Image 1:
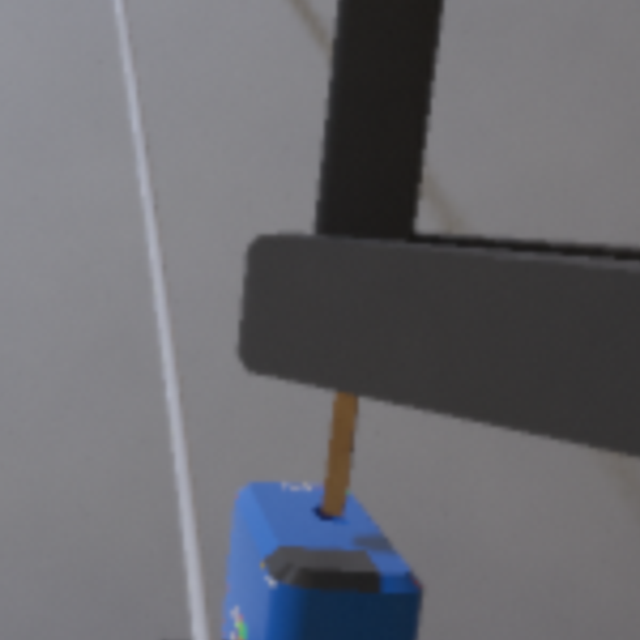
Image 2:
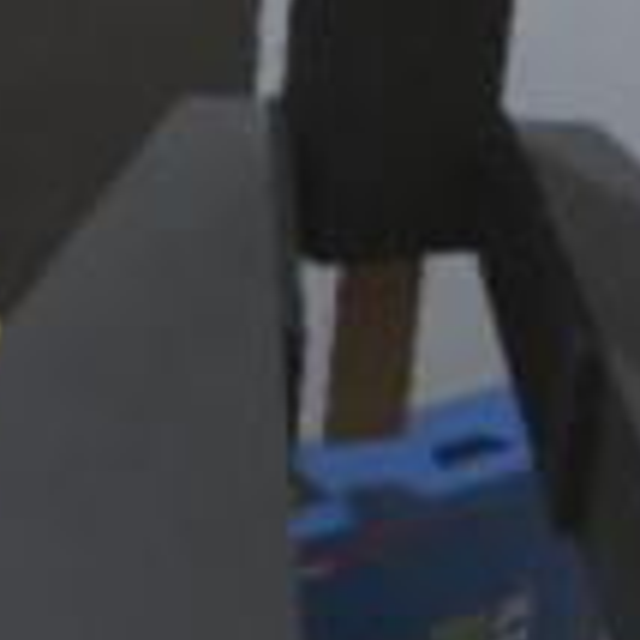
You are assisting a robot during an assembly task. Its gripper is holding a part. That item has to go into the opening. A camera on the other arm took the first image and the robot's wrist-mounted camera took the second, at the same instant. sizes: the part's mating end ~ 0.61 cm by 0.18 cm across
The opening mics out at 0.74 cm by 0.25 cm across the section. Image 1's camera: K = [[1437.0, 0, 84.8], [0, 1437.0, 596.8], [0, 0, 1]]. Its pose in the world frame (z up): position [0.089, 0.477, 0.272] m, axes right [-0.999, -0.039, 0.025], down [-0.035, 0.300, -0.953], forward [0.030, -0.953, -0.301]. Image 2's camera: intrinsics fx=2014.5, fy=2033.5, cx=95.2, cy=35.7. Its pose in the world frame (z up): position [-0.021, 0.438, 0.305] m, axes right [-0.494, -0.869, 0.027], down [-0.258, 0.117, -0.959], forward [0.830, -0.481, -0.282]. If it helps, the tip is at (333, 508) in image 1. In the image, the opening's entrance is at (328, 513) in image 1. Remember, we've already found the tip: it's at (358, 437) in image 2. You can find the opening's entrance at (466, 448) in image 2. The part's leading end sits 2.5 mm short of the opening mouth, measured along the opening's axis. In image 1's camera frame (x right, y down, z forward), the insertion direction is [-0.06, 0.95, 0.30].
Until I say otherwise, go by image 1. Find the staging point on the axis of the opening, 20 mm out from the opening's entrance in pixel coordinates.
(354, 281)
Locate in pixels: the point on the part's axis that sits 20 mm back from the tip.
(363, 257)
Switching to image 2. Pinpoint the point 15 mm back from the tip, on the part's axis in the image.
(379, 223)
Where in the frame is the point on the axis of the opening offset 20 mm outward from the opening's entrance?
(498, 170)
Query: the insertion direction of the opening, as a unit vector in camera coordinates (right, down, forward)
[-0.05, 0.95, 0.31]
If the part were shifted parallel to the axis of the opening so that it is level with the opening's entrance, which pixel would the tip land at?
(354, 471)
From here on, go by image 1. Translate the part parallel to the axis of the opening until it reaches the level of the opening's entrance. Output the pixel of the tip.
(330, 538)
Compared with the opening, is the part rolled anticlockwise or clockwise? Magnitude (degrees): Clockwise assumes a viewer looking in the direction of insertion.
Clockwise, 13°
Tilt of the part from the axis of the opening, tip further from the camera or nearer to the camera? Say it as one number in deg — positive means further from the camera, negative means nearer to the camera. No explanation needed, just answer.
0
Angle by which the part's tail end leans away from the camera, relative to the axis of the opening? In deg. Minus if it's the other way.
0
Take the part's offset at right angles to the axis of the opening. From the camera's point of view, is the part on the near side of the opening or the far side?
The near side.
